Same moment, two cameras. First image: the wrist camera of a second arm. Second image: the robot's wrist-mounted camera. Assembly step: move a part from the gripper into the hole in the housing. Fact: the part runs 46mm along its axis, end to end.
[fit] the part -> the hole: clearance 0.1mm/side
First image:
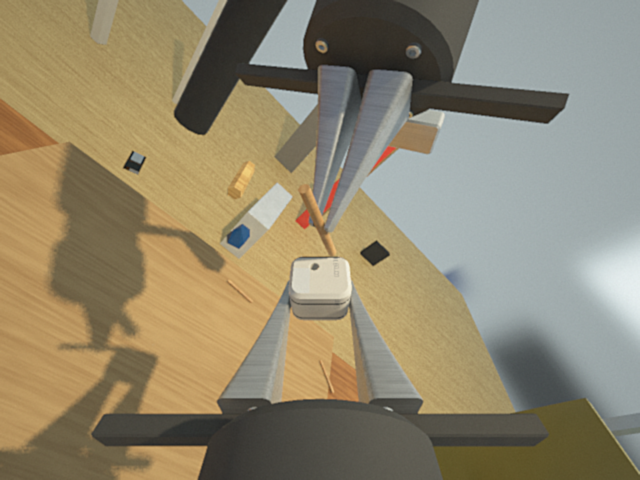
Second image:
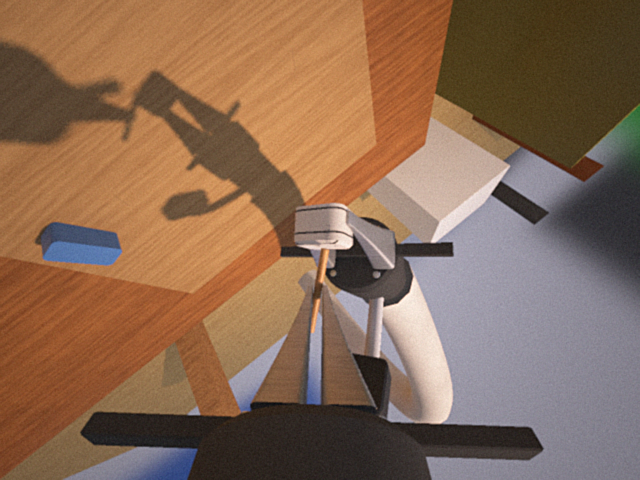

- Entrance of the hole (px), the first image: (314, 266)
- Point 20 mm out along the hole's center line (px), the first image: (313, 236)
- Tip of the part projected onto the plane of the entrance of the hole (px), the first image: (331, 256)
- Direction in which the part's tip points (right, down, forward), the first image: [0.25, 0.52, 0.81]
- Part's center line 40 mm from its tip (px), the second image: (312, 321)
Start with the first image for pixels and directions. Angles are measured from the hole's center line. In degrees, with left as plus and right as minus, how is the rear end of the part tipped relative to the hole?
+14°
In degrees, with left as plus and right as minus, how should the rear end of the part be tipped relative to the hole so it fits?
-14°
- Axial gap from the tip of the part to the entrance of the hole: 2.8 mm
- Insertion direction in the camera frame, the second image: [0.04, -0.99, 0.15]
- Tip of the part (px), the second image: (325, 249)
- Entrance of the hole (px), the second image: (315, 245)
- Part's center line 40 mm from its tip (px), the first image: (308, 199)
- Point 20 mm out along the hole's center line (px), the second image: (314, 282)
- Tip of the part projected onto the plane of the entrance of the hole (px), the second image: (325, 243)
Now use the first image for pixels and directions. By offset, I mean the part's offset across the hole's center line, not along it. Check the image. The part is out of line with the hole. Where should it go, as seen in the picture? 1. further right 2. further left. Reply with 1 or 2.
2
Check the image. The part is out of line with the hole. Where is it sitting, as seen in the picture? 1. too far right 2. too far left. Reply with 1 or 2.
1
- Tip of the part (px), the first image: (332, 252)
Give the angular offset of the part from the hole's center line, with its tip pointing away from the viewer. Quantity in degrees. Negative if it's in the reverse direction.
14
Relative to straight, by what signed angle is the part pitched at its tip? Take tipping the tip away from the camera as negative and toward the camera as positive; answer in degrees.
-14°
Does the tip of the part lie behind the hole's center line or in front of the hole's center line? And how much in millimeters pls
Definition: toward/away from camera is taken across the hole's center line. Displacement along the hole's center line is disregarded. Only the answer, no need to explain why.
Behind, 6.9 mm
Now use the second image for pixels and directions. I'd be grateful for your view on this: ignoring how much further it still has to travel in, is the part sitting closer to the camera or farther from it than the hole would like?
closer
